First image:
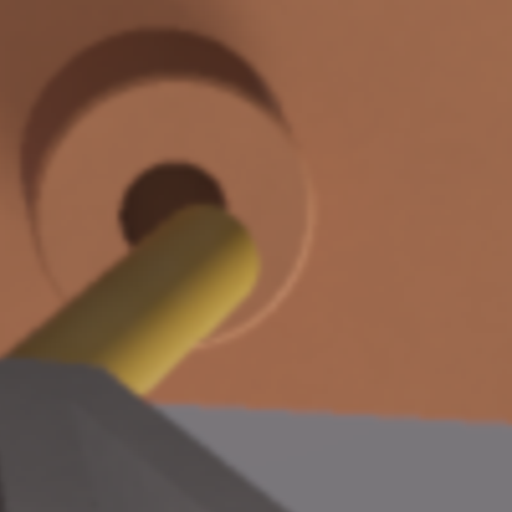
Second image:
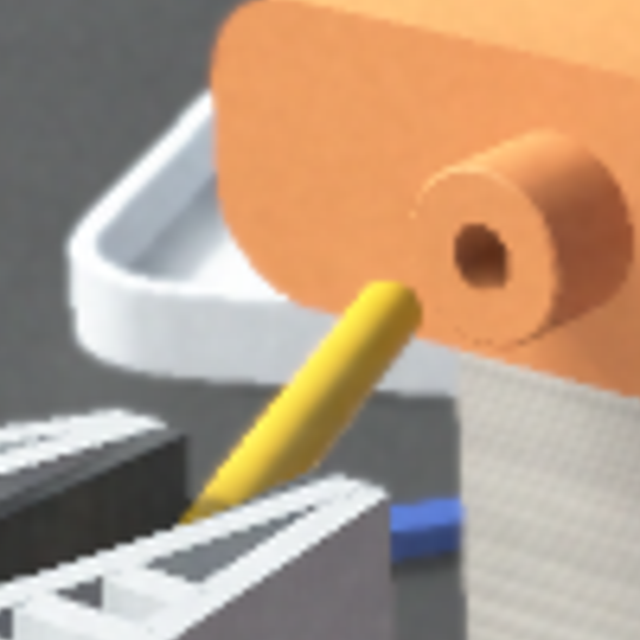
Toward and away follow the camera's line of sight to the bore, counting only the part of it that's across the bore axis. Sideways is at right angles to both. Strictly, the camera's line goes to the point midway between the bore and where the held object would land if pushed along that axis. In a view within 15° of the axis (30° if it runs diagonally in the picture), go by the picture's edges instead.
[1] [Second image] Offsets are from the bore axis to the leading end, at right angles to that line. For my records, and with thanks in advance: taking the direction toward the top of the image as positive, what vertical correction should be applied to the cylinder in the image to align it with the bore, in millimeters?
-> +0.8 mm
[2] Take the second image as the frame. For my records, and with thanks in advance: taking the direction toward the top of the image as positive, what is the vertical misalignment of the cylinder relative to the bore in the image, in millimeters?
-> -0.8 mm
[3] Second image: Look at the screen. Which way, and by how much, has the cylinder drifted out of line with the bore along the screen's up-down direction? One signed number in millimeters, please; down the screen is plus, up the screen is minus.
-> +0.8 mm
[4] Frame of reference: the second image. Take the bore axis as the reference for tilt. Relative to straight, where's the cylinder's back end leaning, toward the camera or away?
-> It's leaning toward the camera.
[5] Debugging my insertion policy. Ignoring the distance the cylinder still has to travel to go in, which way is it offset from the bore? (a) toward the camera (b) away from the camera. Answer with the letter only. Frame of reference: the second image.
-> b
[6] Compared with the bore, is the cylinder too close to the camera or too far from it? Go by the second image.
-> Too far
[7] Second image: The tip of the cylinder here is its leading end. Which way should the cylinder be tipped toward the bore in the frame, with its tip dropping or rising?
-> dropping
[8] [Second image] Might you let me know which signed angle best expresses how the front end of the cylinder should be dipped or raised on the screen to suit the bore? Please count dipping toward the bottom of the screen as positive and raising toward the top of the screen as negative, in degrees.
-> +12°
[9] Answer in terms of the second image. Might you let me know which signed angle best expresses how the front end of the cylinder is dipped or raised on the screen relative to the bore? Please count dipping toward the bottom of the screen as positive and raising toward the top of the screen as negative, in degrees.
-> -12°
